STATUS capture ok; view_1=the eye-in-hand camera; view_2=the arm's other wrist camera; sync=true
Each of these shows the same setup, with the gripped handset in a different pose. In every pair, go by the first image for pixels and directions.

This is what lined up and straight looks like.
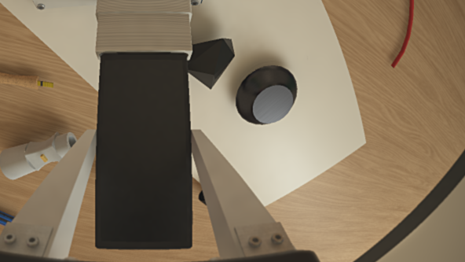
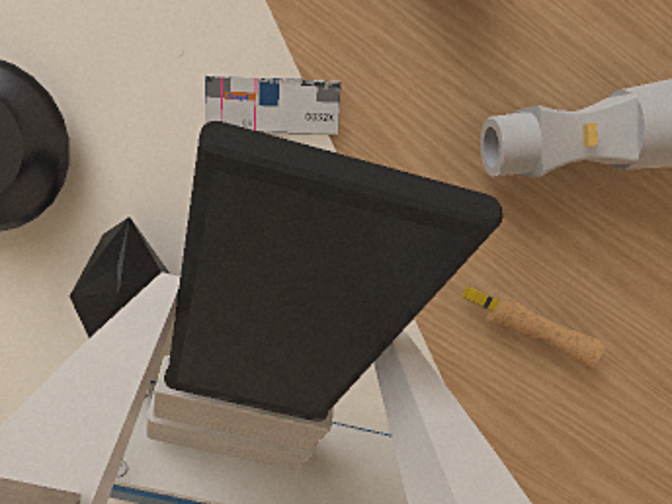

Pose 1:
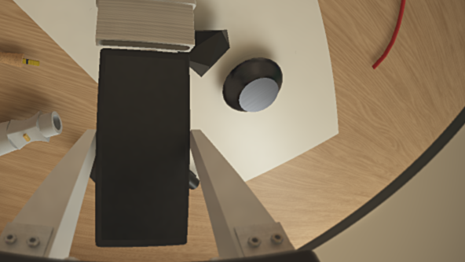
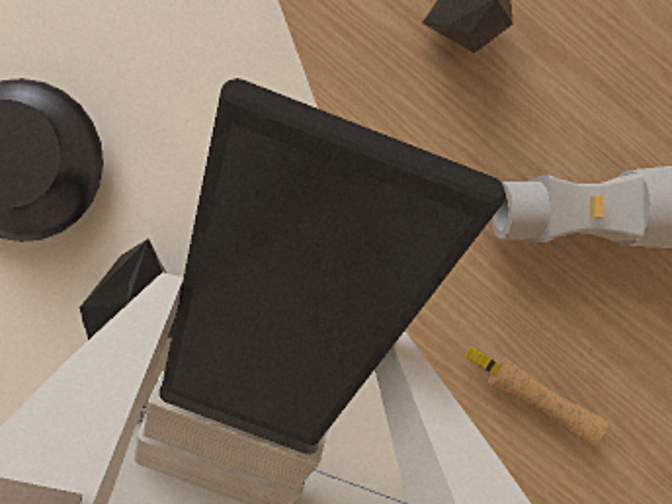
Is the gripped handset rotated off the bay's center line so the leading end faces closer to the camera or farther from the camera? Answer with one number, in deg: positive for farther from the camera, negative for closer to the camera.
0
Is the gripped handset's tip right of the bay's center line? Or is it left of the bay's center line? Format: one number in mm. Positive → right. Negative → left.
0.4
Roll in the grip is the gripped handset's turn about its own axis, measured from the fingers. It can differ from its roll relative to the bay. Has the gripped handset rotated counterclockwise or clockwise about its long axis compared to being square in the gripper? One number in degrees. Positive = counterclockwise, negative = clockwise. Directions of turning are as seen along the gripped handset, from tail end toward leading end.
-8
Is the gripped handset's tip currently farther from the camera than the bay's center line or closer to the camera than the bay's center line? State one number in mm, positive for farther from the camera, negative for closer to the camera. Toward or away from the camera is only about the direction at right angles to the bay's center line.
0.1
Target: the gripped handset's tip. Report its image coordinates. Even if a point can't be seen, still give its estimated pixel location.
(145, 51)

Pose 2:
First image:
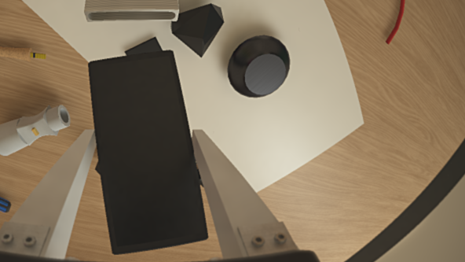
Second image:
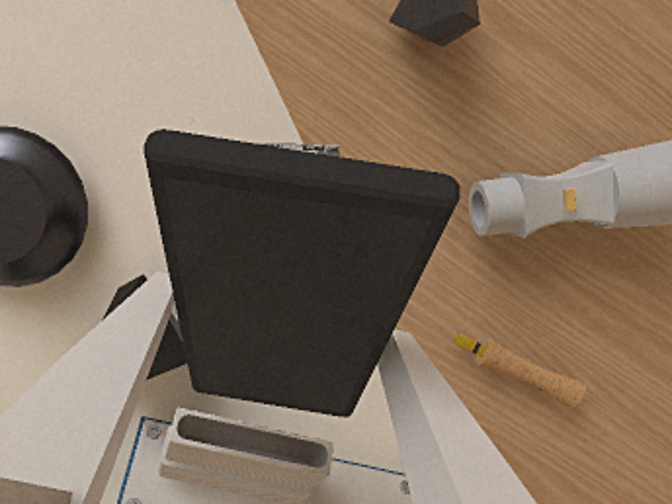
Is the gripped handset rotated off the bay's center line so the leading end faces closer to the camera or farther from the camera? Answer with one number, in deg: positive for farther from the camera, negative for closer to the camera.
1
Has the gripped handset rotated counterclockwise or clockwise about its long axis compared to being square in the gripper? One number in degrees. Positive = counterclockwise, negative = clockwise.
0
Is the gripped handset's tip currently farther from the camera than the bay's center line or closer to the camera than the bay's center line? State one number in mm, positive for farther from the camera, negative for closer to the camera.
9.3
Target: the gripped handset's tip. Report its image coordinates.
(130, 56)

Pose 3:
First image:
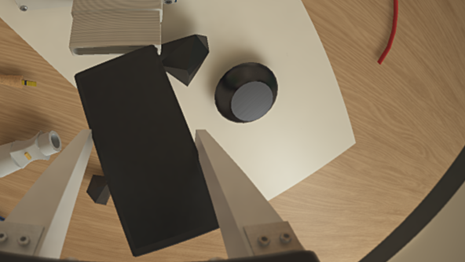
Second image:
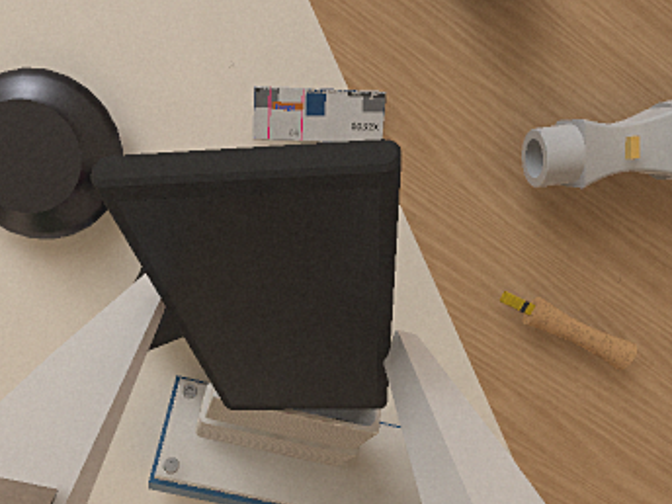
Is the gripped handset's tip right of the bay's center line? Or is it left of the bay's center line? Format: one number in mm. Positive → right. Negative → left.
-0.4
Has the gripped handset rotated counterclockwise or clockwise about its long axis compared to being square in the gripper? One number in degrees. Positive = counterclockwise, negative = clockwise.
7
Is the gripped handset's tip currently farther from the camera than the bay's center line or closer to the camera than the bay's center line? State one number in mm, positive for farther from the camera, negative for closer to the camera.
-3.5
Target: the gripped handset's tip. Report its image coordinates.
(113, 60)

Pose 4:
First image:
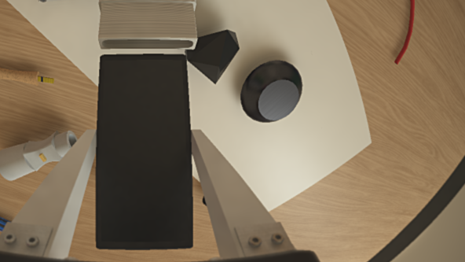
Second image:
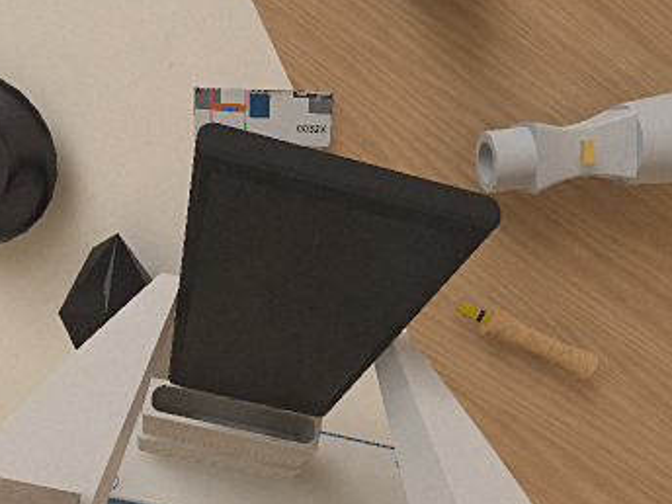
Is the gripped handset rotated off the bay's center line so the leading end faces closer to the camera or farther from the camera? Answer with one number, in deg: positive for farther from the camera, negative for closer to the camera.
-2
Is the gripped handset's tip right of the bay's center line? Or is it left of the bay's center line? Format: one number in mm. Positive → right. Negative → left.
-2.9
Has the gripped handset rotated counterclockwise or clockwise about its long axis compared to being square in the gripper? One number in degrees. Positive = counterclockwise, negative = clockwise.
0
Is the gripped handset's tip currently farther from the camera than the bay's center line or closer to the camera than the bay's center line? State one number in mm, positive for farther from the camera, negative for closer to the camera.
7.5
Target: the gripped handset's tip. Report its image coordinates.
(143, 55)

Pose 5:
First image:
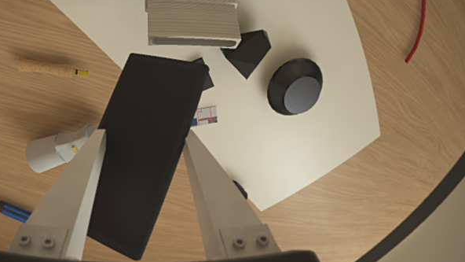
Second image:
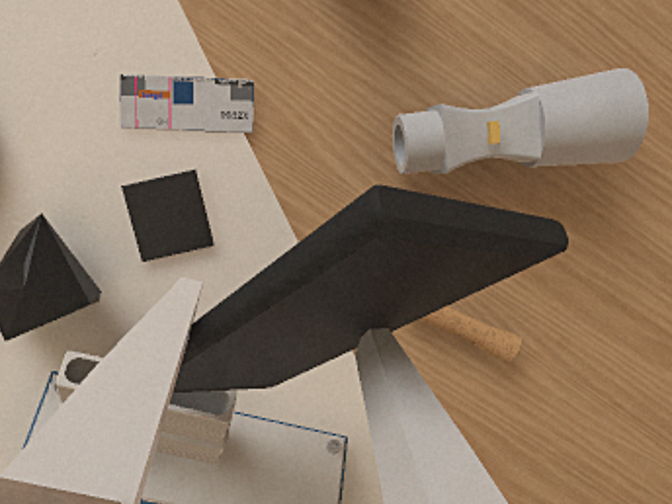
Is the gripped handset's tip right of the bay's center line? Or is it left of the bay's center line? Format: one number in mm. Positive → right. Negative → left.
-18.1
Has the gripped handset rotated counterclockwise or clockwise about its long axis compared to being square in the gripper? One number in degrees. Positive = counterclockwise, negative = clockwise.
22
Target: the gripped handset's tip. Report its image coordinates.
(167, 60)
